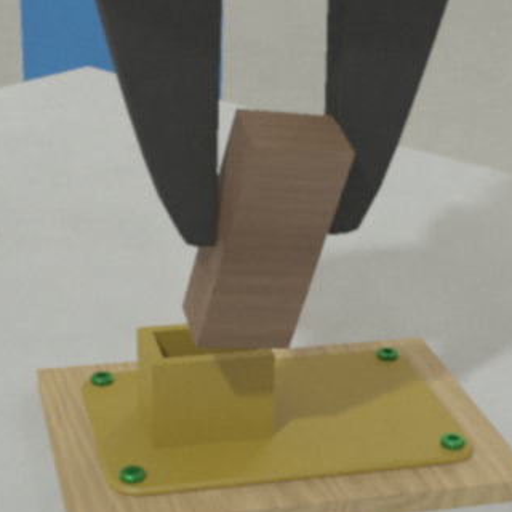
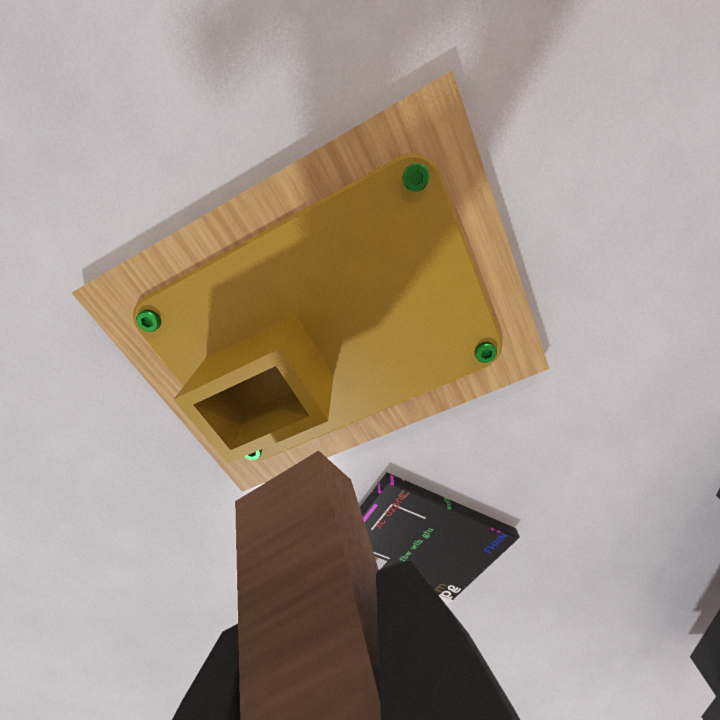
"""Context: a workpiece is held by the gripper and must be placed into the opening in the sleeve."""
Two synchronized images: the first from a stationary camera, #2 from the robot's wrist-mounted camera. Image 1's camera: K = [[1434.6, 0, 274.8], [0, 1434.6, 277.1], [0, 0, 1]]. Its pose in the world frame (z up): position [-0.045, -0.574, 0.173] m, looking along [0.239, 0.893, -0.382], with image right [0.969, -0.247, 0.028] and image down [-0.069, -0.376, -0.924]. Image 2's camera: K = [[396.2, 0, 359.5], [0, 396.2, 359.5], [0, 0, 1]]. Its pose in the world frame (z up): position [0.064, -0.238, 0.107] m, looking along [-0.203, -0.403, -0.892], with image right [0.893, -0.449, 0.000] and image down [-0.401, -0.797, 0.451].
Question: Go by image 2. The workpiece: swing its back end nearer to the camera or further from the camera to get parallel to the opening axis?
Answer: Nearer

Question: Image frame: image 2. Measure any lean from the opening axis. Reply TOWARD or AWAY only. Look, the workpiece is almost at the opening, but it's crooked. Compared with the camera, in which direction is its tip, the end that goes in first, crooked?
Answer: TOWARD

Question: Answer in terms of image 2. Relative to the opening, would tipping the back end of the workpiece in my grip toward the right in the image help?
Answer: No

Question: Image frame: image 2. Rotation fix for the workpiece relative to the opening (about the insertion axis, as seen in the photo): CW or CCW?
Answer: CW

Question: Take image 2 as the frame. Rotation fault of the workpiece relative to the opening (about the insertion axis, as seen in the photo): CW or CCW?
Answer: CCW

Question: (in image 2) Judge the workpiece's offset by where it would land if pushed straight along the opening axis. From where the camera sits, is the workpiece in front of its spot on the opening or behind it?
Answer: behind

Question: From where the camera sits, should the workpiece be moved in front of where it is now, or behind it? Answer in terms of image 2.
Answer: in front

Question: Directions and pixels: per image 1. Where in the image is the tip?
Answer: (235,328)

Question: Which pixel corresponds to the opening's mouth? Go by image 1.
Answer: (204,340)

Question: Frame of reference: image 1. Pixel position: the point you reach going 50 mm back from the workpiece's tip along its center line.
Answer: (292,138)

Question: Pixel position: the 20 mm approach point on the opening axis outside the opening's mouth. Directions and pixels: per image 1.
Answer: (205,262)

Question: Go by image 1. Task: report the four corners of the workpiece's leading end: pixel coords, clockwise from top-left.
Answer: (181,306), (271,309), (289,349), (196,348)

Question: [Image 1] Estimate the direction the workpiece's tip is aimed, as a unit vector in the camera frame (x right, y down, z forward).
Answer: [-0.25, 0.79, 0.56]

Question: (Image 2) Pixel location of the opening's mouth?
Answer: (251,410)

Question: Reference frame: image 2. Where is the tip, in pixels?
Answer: (295,489)

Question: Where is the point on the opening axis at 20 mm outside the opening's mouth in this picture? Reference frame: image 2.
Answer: (225,470)

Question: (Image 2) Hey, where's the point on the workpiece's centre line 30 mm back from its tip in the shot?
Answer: (320,639)

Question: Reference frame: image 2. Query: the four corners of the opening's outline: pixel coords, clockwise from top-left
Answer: (192,404), (275,365), (309,416), (230,450)

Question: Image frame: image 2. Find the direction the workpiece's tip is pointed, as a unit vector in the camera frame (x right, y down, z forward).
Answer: [-0.26, -0.58, 0.77]

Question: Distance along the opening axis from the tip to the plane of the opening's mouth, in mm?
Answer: 11 mm

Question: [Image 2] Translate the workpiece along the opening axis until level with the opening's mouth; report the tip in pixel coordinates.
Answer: (301,457)

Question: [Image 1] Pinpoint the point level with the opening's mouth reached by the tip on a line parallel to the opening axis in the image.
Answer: (234,371)
